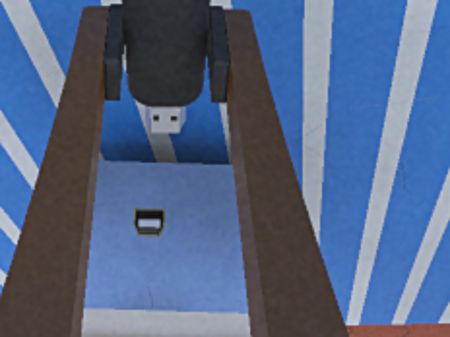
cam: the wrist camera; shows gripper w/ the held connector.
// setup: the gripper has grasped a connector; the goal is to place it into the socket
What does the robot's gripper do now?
Move the connector 2.8 mm left and 7.7 mm farther from the camera. Then push it straight in.
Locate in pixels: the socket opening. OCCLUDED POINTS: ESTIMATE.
[149, 222]
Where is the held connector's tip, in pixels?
[165, 117]
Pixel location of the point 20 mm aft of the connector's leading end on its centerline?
[165, 59]
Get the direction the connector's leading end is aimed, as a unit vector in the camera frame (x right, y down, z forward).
[0.01, 0.60, 0.80]
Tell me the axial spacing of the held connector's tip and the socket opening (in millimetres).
72.9
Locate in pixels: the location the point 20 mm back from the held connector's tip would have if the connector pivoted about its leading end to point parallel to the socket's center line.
[168, 60]
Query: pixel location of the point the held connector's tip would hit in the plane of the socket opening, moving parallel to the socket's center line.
[158, 248]
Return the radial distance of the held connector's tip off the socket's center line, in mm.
8.2
